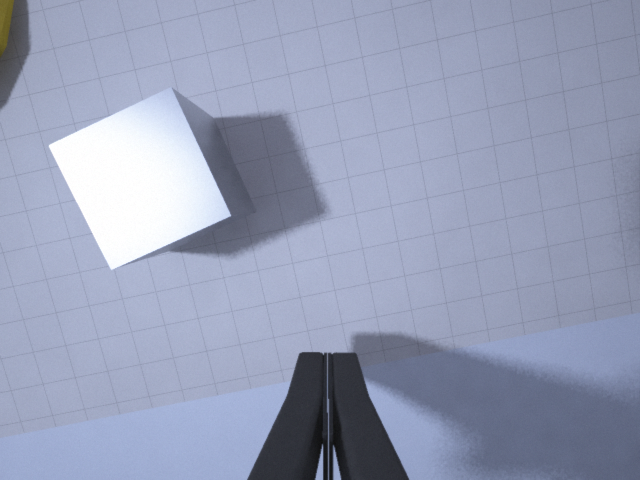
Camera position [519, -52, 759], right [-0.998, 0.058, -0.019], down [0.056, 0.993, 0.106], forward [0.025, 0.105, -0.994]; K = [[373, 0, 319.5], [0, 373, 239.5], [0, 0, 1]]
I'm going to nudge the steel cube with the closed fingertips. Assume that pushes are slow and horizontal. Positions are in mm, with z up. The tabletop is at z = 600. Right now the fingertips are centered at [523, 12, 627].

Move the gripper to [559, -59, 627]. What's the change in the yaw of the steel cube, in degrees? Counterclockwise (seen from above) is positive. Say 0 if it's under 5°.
27

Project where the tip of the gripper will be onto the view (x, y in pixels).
[212, 187]

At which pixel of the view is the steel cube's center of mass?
[169, 183]
